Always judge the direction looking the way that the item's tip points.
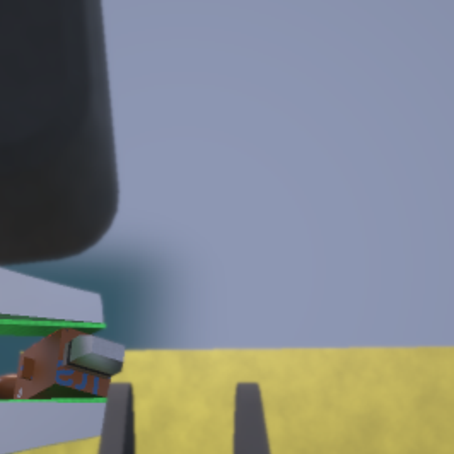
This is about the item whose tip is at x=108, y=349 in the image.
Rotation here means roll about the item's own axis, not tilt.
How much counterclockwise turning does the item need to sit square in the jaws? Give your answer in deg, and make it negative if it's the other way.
-14.7
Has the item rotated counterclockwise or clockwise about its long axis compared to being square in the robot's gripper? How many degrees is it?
Counterclockwise, 14.7°
